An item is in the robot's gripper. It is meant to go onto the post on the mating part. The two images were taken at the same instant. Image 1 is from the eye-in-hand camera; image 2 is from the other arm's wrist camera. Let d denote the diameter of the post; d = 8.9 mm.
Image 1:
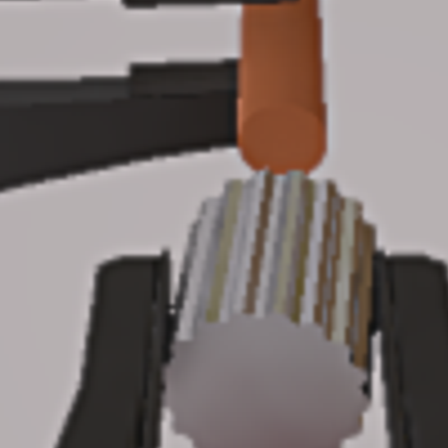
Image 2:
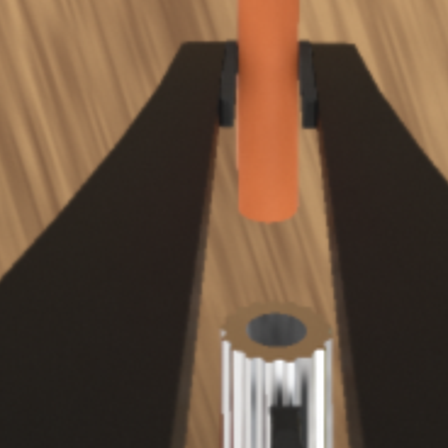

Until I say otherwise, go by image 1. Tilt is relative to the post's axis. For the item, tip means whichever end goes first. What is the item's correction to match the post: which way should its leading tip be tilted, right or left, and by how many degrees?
Left, 5.1 degrees

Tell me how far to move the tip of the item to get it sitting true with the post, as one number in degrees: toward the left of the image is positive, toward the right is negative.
5.1°

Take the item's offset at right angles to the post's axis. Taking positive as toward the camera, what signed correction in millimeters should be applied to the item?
-1.4 mm

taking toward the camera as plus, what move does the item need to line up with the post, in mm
-1.4 mm
